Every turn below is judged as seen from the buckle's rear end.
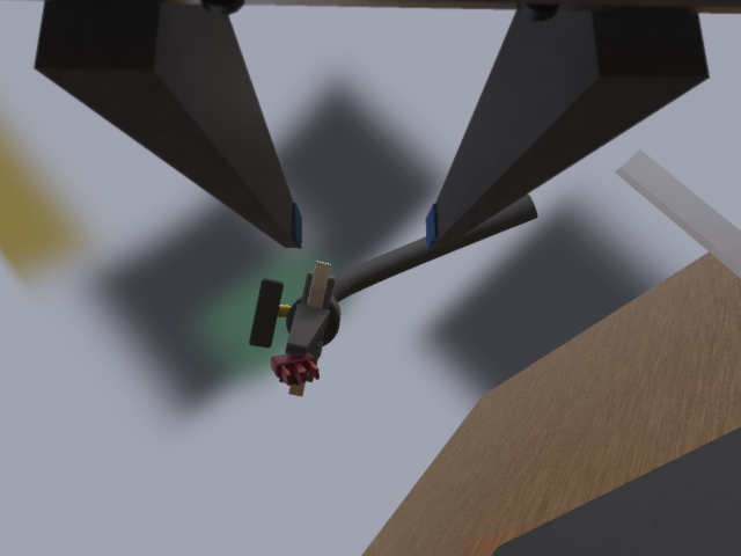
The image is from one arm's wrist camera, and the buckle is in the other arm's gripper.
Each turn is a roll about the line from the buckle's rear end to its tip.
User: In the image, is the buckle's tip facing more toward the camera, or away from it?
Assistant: toward

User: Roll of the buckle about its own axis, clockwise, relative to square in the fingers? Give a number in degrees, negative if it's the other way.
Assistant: 16
